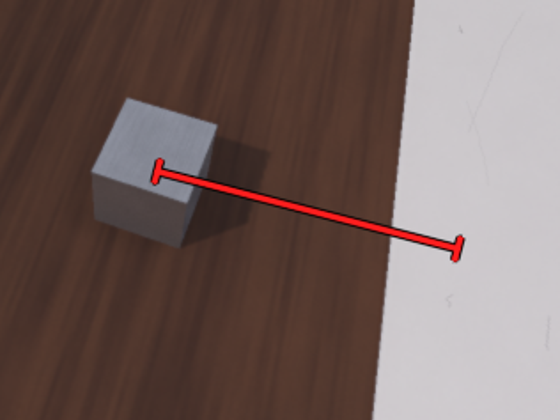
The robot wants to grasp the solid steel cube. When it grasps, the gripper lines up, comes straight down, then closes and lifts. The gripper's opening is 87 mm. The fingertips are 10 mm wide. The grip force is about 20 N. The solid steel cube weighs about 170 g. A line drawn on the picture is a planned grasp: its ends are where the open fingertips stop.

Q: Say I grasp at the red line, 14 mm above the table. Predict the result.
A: A finger hits the solid steel cube on the way in.
